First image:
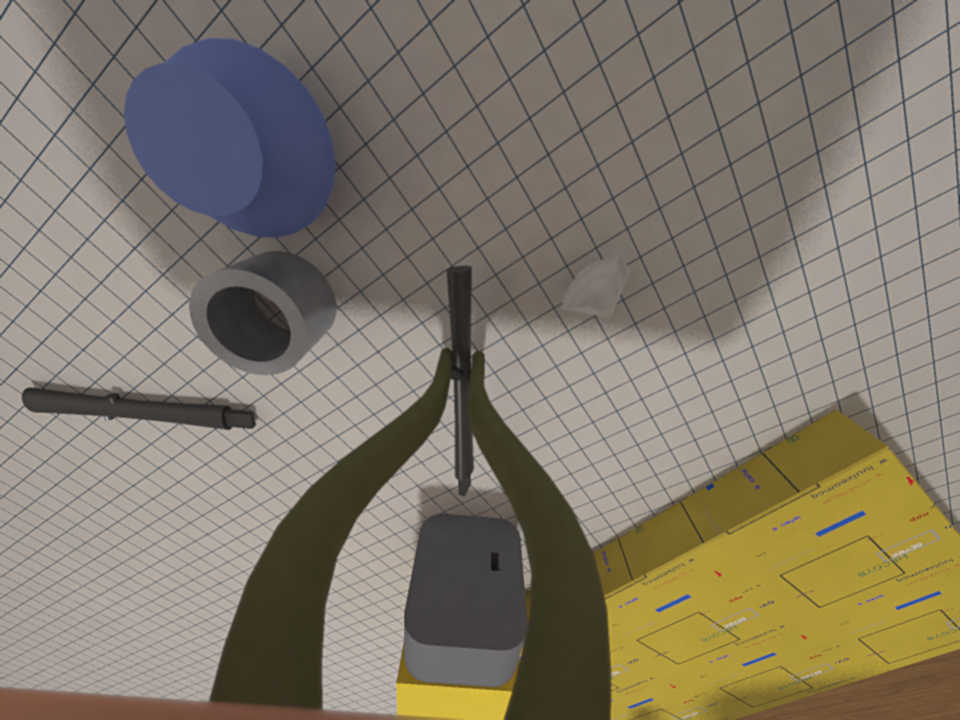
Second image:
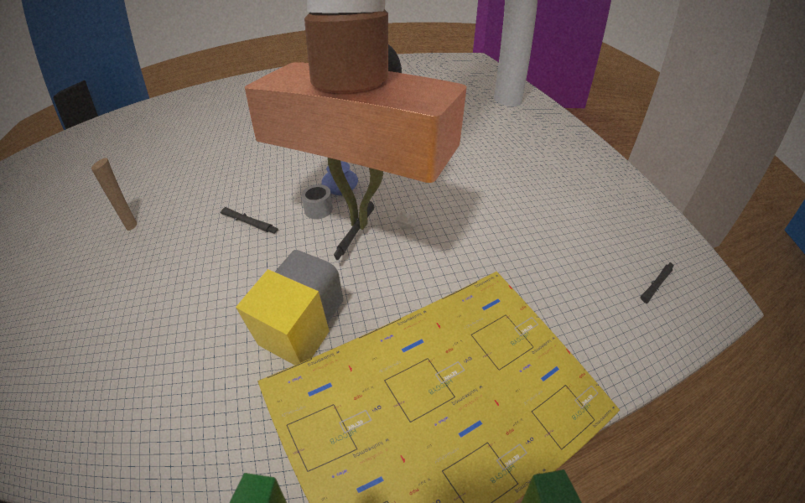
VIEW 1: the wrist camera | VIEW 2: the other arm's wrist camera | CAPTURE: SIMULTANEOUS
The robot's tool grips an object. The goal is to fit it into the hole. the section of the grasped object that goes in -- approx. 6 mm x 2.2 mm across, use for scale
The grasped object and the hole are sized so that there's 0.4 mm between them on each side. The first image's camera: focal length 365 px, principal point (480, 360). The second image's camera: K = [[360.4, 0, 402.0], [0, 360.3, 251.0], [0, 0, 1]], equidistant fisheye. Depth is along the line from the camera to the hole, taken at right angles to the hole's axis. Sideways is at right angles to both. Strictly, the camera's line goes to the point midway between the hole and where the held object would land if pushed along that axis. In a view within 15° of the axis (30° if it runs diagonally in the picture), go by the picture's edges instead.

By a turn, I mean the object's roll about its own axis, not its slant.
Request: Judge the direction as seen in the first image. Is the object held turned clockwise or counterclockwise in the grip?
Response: clockwise
